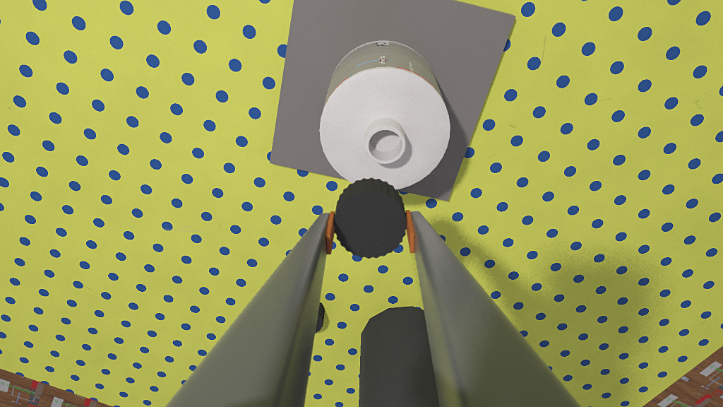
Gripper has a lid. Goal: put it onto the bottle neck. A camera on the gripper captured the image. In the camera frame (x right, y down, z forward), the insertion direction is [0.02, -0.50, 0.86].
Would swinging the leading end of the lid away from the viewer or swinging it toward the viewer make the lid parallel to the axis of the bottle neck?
toward
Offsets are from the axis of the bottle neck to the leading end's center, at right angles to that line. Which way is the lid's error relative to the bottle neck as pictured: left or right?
Left
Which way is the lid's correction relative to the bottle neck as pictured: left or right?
Right
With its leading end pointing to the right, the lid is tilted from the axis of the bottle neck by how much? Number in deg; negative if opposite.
-1
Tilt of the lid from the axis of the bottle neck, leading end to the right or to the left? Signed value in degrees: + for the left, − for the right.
1
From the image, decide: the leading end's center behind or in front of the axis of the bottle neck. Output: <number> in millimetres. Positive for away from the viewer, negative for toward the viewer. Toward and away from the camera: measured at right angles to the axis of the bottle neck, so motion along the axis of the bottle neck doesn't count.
2.1
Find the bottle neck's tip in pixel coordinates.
[385, 145]
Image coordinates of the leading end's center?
[370, 210]
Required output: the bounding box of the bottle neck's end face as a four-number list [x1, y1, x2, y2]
[365, 127, 404, 163]
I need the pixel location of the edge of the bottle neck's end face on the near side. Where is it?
[385, 127]
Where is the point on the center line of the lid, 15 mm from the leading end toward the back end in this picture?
[370, 225]
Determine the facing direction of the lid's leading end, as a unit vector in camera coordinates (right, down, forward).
[0.02, -0.36, 0.93]
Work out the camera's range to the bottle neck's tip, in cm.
25.2 cm
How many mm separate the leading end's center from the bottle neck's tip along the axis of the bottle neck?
60.1 mm
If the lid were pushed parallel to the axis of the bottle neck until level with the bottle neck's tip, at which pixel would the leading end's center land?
[370, 149]
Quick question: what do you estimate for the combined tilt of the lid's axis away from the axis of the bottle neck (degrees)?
9°
